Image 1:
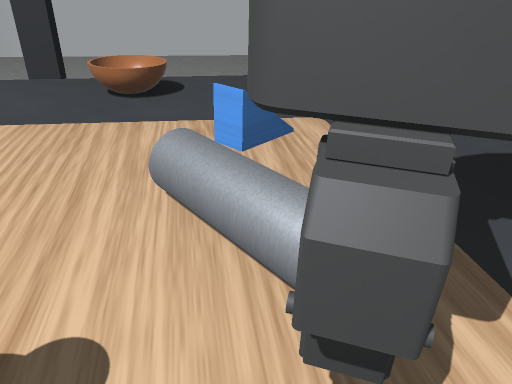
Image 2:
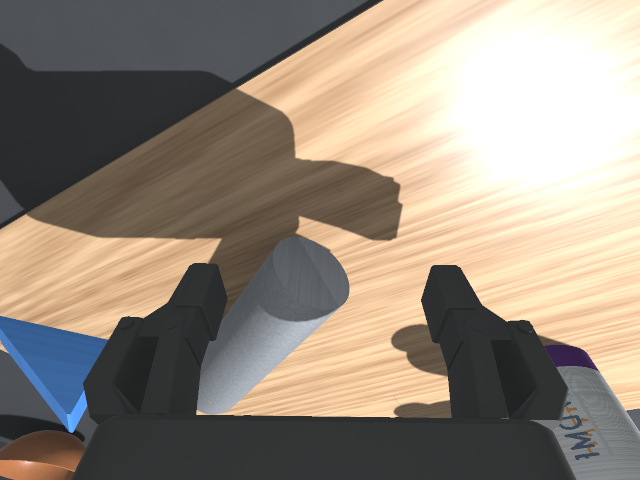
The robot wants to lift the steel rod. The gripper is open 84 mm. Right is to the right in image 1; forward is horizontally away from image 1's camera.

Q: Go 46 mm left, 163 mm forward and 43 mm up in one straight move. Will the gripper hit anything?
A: No.
